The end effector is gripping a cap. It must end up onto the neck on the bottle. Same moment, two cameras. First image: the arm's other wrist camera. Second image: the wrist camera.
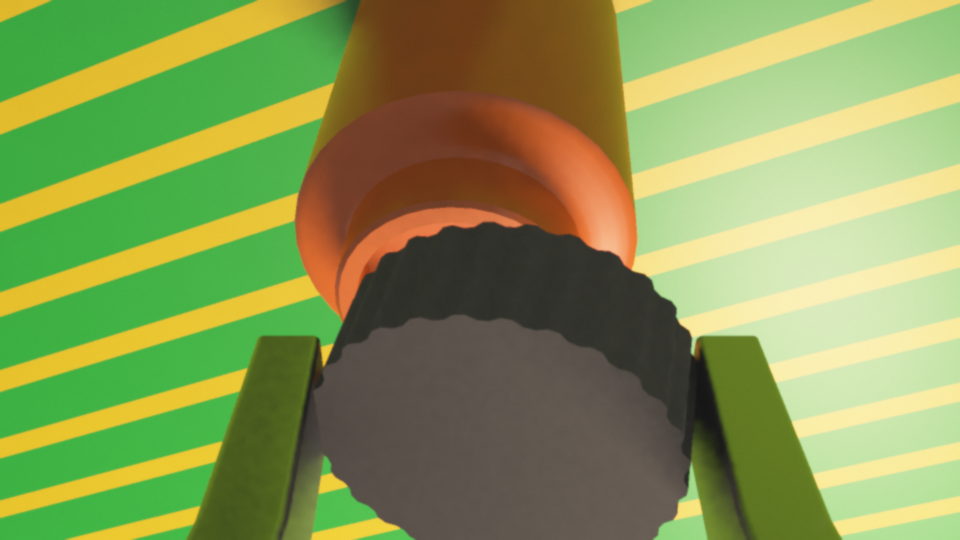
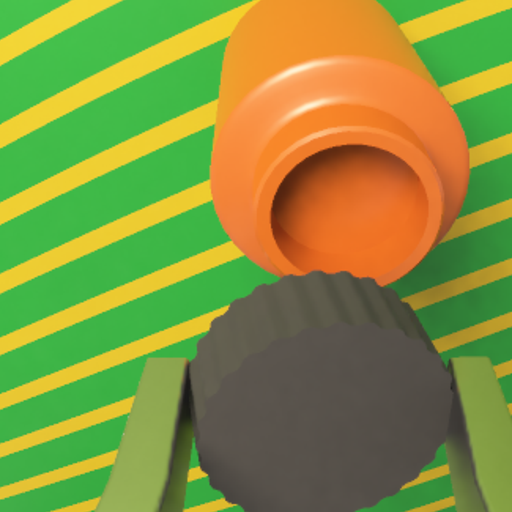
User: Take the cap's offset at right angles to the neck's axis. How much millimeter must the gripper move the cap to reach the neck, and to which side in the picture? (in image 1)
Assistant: 9.9 mm to the left
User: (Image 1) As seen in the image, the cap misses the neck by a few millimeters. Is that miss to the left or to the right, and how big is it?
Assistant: To the right, 9.9 mm
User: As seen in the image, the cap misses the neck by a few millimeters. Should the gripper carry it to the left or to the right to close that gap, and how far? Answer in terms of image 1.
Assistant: To the left, 9.9 mm
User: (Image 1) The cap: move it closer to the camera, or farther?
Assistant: Farther
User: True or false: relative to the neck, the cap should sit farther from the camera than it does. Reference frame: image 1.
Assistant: True
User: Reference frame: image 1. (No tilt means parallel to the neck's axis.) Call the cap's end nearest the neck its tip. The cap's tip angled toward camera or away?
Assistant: toward
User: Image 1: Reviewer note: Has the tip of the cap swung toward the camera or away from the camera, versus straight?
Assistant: The tip has swung 3.3° toward the camera.
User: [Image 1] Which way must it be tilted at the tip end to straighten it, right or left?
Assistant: left
